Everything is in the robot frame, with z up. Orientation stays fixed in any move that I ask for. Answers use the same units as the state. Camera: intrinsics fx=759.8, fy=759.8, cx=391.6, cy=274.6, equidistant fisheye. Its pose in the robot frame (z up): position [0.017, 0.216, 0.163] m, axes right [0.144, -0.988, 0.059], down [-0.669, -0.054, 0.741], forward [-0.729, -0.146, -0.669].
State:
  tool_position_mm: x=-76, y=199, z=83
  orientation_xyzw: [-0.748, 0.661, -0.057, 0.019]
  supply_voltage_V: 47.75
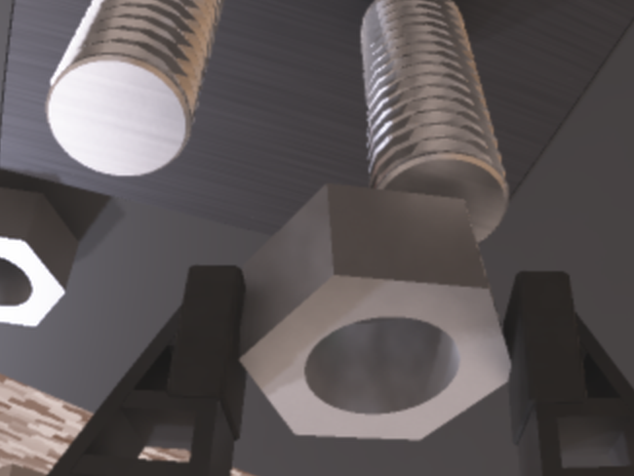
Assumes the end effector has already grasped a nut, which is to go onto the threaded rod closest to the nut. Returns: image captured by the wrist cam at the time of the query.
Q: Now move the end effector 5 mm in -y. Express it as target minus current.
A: x=0, y=-5, z=0

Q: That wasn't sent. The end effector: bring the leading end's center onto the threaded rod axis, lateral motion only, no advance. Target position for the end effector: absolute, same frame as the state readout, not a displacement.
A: x=-63, y=189, z=83
